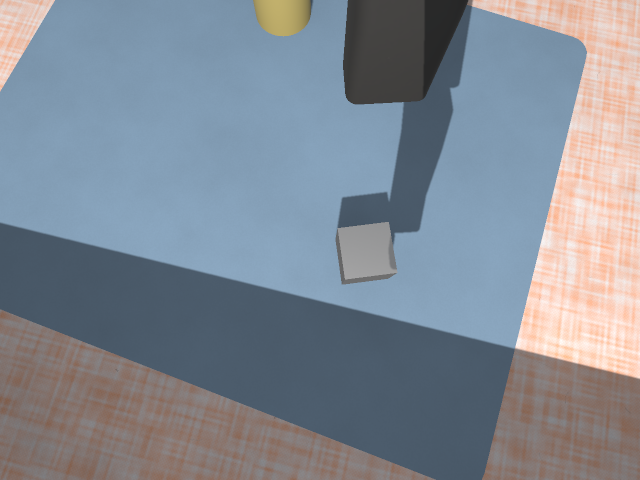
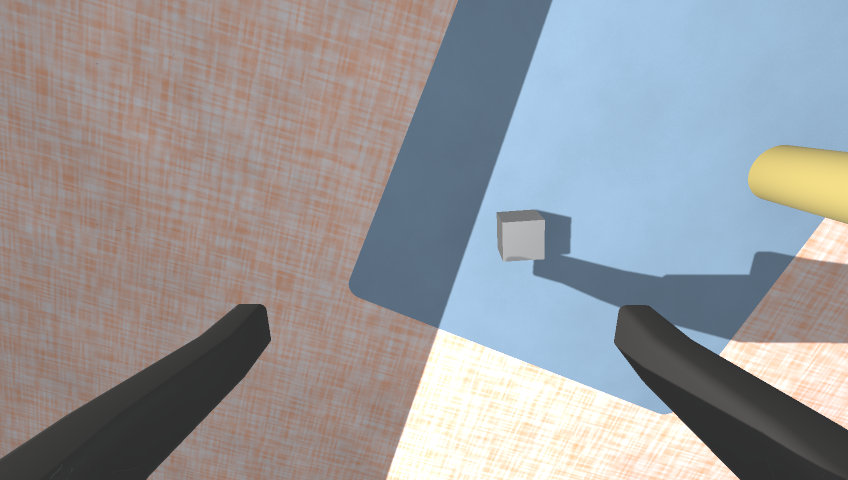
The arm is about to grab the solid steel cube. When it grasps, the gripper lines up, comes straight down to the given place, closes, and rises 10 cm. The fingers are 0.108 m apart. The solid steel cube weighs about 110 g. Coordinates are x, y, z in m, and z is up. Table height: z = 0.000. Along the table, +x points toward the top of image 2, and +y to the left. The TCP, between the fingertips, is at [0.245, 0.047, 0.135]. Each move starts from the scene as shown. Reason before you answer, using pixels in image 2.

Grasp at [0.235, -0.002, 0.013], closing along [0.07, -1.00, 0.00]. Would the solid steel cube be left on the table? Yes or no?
Open fingertips: [430, 242] and [612, 231]
Their height above the table: 0.013 m
Way in: clear.
The fingers overlap it by 0.011 m from their tips.
Width at the pads: 0.023 m
Once gripped, the pads press on it head-on.
Weight: about 110 g
Center of mass: [519, 234], 0.001 m horizontally from the middle of where it's gripped
The pads can hold that.
Answer: No

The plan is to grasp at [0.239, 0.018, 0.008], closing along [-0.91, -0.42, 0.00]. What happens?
Open fingertips: [451, 145] and [517, 301]
Their height above the table: 0.008 m
Way in: clear.
The fingers overlap it by 0.016 m from their tips.
They meet a corner or a slope.
That's too steep for friction to hold.
Answer: It slips out as the fingers close.

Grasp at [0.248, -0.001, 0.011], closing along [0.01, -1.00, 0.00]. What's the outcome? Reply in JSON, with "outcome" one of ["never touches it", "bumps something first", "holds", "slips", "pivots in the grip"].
Open fingertips: [429, 216] and [612, 215]
Their height above the table: 0.011 m
Way in: clear.
The fingers overlap it by 0.013 m from their tips.
Width at the pads: 0.023 m
Once gripped, the pads press on it head-on.
Weight: about 110 g
Center of mass: [519, 234], 0.010 m horizontally from the middle of where it's gripped
The pads can hold that.
Answer: {"outcome": "holds"}

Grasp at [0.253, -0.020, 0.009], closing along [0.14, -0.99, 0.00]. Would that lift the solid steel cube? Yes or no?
Open fingertips: [461, 218] and [646, 194]
Their height above the table: 0.009 m
Way in: clear.
The fingers overlap it by 0.015 m from their tips.
They only catch its edge, so the first finger pushes it aside.
Answer: No

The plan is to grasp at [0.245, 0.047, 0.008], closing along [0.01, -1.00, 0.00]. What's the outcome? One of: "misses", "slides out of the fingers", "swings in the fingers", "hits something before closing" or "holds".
Open fingertips: [351, 218] and [529, 217]
Their height above the table: 0.008 m
Way in: a finger hits the solid steel cube at [534, 232].
Answer: hits something before closing

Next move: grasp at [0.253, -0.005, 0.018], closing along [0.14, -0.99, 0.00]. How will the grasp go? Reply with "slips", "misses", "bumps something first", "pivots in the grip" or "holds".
Open fingertips: [435, 221] and [625, 197]
Their height above the table: 0.018 m
Way in: clear.
The fingers overlap it by 0.006 m from their tips.
They meet a corner or a slope.
That's too steep for friction to hold.
Answer: slips
